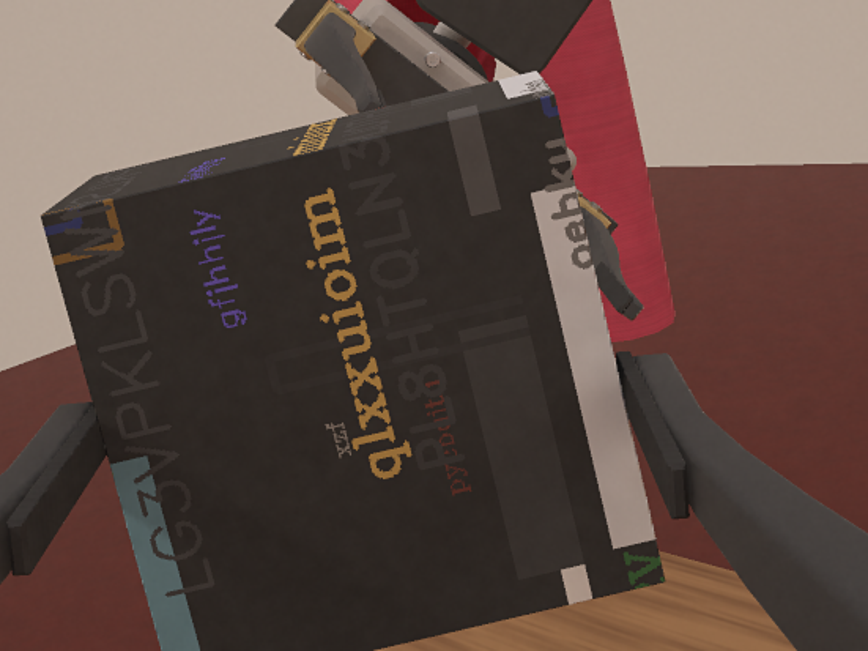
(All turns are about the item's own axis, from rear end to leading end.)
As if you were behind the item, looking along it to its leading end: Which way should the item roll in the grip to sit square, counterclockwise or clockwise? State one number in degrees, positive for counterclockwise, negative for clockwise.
-9
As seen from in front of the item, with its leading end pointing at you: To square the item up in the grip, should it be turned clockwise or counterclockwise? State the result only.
Counterclockwise
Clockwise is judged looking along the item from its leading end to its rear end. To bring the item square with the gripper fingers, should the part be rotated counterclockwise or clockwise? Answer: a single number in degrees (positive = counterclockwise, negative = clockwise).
9
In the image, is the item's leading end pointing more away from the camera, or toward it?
Away
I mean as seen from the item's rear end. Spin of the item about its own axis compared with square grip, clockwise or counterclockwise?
Counterclockwise
